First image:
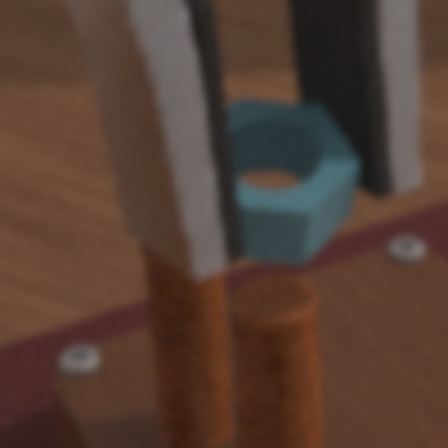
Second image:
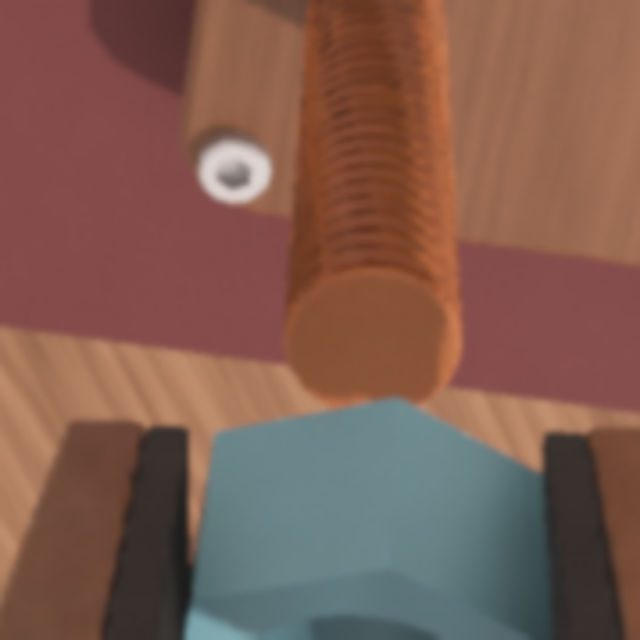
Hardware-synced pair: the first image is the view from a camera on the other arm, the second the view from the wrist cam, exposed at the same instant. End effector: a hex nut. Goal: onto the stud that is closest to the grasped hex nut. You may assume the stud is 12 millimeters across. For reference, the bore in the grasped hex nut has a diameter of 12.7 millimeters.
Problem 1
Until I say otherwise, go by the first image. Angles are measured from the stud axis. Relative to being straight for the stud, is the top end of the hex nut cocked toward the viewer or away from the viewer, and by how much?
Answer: Toward the viewer, 16°
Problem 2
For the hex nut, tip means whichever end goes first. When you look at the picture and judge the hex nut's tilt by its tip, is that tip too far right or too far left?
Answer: The tip is too far left.
